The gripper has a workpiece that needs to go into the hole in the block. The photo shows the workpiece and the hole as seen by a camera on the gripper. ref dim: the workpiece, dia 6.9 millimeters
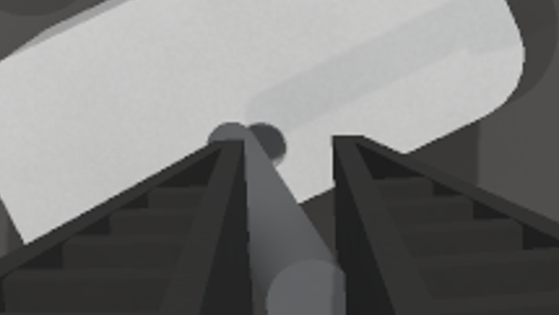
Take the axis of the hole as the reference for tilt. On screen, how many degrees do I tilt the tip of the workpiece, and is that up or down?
3°, up
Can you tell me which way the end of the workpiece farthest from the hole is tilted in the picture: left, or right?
Right
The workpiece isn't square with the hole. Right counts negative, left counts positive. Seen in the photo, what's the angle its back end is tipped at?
-7°
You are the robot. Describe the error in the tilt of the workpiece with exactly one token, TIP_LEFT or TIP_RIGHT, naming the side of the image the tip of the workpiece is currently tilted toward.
TIP_LEFT
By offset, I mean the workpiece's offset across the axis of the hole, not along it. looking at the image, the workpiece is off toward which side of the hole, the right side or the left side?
the left side
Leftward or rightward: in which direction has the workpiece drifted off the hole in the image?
Leftward
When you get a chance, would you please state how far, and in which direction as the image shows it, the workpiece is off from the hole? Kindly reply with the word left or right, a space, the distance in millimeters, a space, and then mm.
left 3.8 mm
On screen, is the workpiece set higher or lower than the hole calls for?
higher
